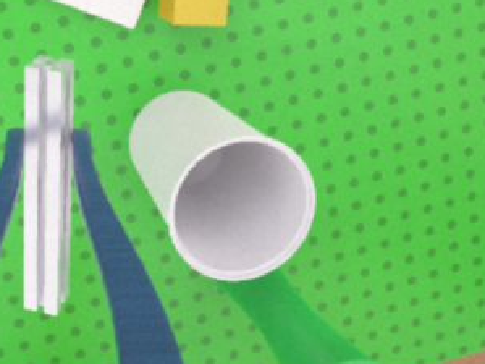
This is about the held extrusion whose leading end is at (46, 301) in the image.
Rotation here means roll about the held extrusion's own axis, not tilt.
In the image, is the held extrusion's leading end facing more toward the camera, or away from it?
away
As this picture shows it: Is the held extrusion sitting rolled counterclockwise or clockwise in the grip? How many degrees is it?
clockwise, 21°
